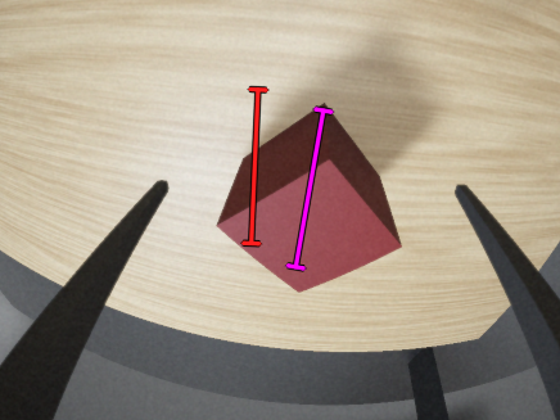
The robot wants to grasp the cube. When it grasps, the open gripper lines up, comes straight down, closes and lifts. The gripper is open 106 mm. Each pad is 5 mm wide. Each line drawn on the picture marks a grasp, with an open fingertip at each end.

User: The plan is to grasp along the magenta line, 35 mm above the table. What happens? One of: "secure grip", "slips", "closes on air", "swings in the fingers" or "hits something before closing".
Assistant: secure grip
